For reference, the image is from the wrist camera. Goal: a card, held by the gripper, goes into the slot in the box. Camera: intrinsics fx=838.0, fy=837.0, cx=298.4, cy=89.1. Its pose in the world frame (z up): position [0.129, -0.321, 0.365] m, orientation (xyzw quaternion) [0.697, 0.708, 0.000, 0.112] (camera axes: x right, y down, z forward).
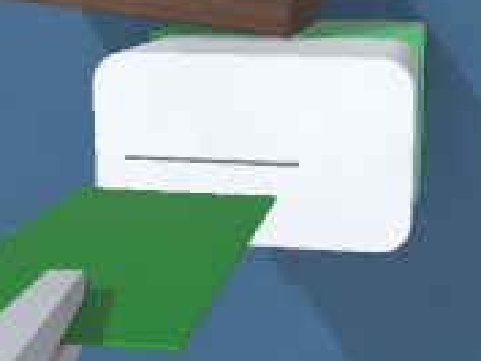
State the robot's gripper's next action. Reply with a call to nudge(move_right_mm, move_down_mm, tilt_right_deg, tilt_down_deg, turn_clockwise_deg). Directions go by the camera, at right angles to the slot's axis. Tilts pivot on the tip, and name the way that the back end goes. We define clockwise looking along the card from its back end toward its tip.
nudge(0.0, 0.0, 0, 0, 0)

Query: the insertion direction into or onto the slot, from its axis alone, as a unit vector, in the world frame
[0.00, 0.00, -1.00]

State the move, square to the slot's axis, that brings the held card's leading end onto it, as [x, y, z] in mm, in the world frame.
[0.0, 0.0, 0.0]

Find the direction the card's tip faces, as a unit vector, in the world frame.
[0.00, 0.00, -1.00]

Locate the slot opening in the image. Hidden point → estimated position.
(210, 161)

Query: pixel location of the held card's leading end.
(176, 192)

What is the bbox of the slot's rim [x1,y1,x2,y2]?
[128, 156, 294, 167]

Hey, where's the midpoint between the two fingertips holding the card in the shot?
(69, 299)

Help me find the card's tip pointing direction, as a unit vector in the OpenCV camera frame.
[0.16, -0.16, 0.98]

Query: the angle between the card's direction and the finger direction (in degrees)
9

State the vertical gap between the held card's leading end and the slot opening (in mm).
34.3

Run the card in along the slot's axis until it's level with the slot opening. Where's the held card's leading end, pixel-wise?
(210, 161)

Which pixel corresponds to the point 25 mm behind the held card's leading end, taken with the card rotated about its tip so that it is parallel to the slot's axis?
(144, 222)

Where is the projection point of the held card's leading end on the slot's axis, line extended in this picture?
(176, 192)
